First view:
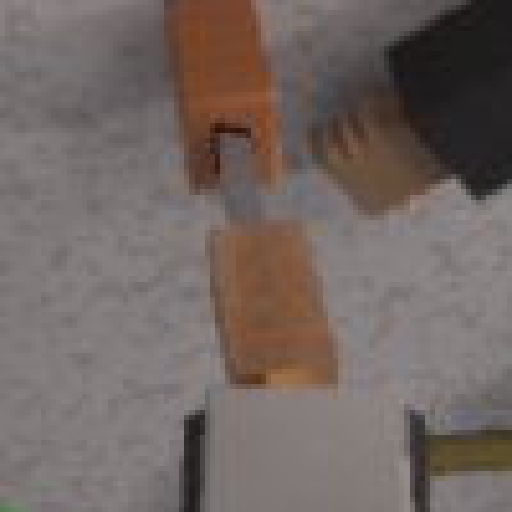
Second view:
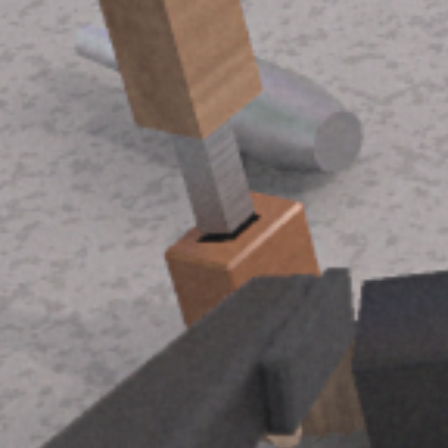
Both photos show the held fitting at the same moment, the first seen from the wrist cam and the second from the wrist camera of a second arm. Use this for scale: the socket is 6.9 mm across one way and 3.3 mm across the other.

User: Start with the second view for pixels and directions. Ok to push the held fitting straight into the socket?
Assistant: Yes. It's lined up and straight, so guide it straight in.
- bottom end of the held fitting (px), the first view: [234, 152]
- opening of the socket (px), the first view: [233, 147]
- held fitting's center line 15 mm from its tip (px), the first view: [262, 289]
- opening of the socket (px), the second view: [232, 225]
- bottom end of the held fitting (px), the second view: [231, 220]
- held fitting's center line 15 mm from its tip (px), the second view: [190, 74]
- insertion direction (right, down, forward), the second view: [0.12, 0.79, 0.60]
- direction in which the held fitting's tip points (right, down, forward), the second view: [0.12, 0.79, 0.60]
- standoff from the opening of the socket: 0.6 mm
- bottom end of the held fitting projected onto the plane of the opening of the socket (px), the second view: [232, 225]
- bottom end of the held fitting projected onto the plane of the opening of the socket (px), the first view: [233, 147]
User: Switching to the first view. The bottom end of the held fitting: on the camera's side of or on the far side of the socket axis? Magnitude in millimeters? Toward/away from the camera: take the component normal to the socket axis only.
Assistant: 0.0 mm
